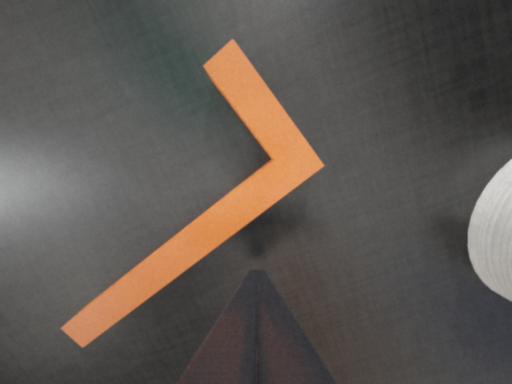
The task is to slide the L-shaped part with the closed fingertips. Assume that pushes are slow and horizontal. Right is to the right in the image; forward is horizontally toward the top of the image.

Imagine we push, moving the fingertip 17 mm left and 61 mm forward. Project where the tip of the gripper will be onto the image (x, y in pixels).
(222, 159)

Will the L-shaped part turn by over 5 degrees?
Yes

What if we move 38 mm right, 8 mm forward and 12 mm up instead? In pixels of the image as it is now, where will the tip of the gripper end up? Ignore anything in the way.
(336, 273)
